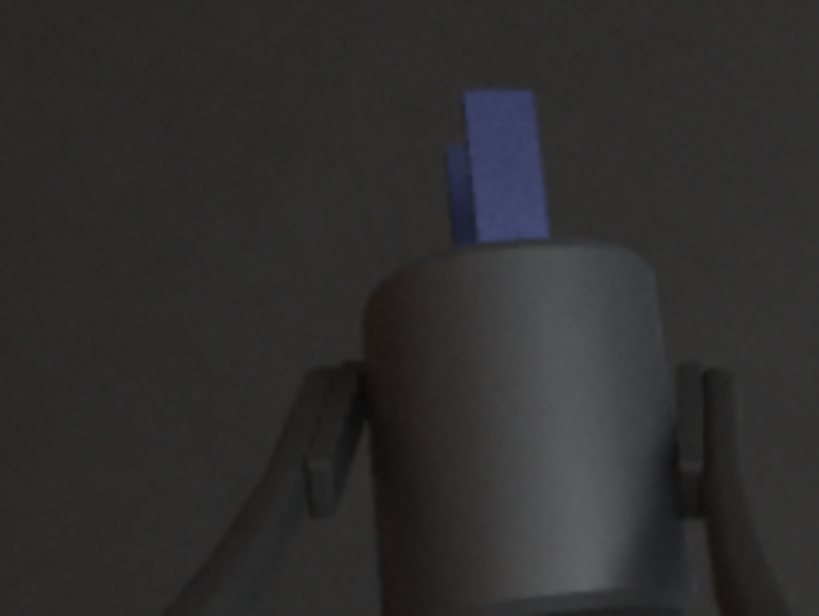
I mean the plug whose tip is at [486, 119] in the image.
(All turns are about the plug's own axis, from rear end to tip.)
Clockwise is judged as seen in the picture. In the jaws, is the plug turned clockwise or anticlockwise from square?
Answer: clockwise
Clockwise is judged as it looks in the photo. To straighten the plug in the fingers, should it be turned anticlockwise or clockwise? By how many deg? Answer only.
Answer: 14° anticlockwise
